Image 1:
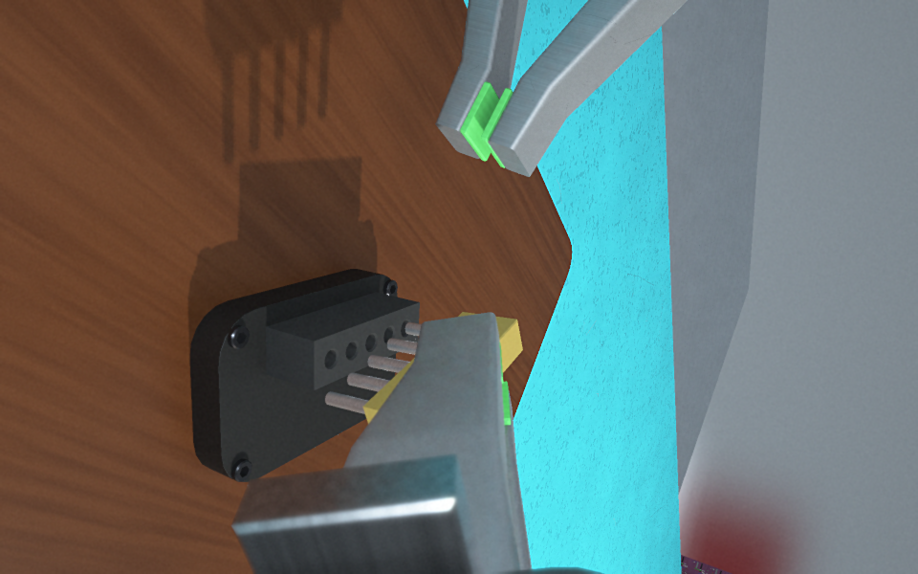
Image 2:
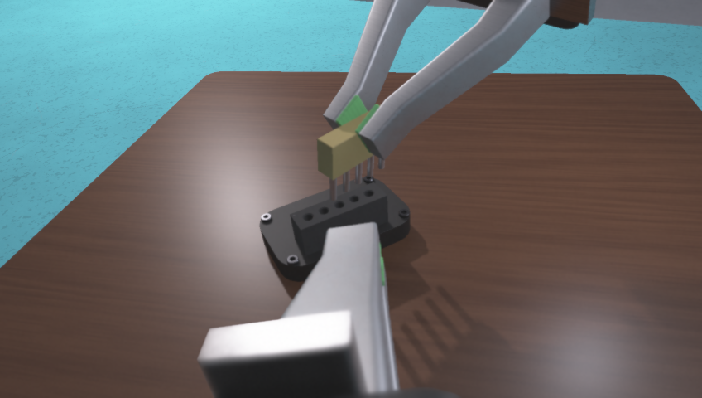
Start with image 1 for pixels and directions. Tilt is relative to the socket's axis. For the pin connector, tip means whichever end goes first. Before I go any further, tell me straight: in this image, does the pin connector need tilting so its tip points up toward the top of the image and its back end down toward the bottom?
Yes

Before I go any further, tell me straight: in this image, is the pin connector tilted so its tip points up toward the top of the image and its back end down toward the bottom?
No

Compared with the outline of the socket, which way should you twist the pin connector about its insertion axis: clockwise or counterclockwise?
Twist it clockwise.

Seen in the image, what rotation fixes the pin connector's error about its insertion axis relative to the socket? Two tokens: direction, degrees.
clockwise 18

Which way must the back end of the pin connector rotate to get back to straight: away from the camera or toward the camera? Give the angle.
Away from the camera, 5°

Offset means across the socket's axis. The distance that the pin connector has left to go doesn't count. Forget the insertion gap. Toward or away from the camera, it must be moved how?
Away from the camera

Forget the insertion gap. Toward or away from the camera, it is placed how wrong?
Too much toward the camera

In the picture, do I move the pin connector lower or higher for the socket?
Move it higher in the picture.

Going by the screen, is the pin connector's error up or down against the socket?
The error is down on the screen.
